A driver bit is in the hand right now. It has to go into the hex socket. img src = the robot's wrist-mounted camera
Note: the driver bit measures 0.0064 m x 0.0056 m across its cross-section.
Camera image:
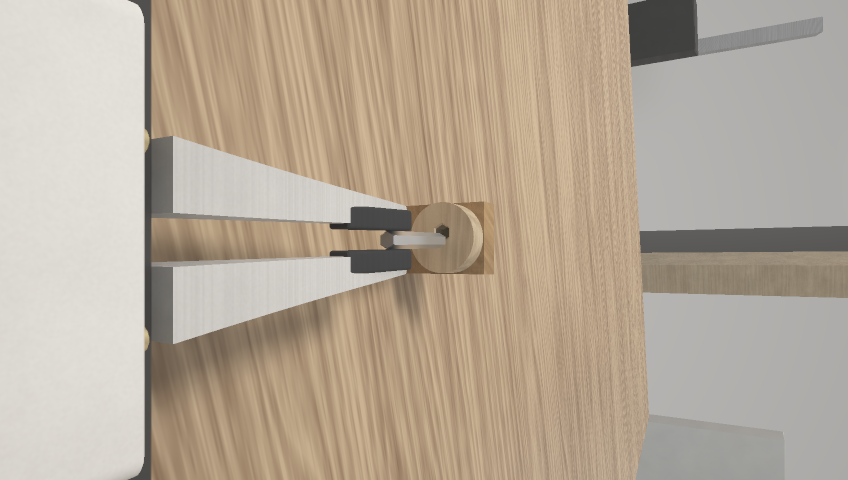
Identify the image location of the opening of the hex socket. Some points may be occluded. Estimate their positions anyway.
(441, 232)

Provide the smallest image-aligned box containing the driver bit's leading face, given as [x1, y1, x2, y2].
[433, 233, 445, 247]

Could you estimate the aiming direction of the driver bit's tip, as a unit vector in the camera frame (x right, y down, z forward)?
[0.37, 0.01, 0.93]

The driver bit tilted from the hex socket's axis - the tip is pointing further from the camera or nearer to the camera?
further

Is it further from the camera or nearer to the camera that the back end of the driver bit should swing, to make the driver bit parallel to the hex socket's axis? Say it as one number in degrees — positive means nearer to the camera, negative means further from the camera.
-8

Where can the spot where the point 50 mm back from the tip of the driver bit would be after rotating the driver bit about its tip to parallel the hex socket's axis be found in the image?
(372, 233)

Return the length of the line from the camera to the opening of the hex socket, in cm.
23.0 cm

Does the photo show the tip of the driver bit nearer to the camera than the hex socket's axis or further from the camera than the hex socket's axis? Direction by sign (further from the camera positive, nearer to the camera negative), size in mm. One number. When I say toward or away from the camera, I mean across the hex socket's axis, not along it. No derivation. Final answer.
-1

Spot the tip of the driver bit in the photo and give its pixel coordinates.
(439, 240)

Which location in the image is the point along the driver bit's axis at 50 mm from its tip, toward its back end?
(389, 240)

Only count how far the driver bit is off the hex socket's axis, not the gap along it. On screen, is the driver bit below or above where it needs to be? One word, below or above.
below

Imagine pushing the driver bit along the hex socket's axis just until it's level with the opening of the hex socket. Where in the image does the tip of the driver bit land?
(442, 240)

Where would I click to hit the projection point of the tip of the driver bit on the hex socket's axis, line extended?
(438, 232)

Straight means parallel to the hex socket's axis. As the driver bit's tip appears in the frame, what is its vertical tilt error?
Tip tilted up

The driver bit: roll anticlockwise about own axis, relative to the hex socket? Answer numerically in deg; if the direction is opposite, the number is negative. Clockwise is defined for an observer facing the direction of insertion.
-1

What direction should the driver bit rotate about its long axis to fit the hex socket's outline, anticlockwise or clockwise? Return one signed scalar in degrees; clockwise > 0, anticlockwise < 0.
-1
